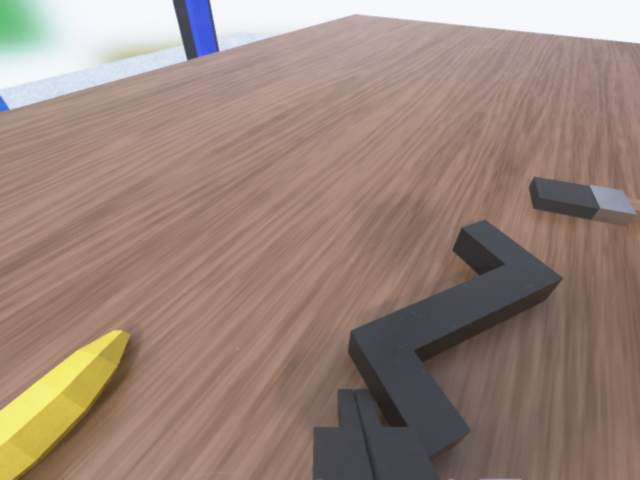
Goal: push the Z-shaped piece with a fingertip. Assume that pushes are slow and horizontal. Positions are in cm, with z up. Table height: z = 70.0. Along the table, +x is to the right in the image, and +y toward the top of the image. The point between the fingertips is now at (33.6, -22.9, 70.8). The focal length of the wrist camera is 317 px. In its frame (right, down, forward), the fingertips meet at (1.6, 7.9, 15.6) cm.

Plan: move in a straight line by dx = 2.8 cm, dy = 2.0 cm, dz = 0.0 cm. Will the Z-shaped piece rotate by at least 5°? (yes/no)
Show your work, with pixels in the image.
The push goes from (353, 399) to (402, 360).
In the image, it goes mostly right.
The center of mass is at (459, 313). Projected to the push's height, it's at (457, 317).
The push's line passes through the center of mass.
Pushing right, through the center of mass, slides it with almost no turn.
Answer: no
